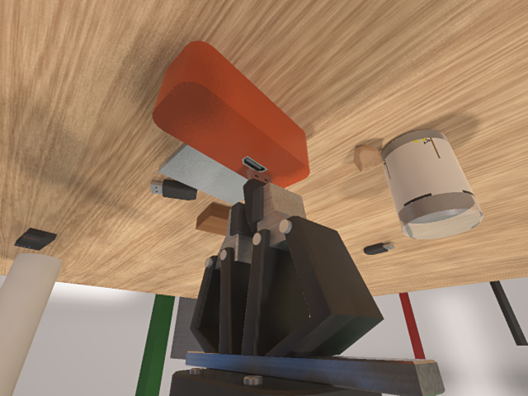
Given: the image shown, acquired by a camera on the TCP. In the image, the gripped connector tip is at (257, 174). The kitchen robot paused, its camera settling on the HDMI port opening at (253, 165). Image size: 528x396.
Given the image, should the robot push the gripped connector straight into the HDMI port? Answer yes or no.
No. Swing the gripped connector's rear end 7.6 degrees to the left and 8.5 degrees away from the viewer, pivoting on its leading end. Twist it 9.1 degrees clockwise, as seen from its rear end. Move the gripped connector 2.3 mm to the left and 2.1 mm away from the viewer. Then slide it straight in.
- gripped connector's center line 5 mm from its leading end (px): (259, 181)
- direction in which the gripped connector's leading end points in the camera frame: [-0.14, -0.78, 0.61]
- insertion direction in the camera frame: [0.00, -0.87, 0.50]
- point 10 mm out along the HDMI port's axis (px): (253, 180)
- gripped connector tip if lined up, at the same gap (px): (253, 177)
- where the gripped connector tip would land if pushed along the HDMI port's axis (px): (258, 162)
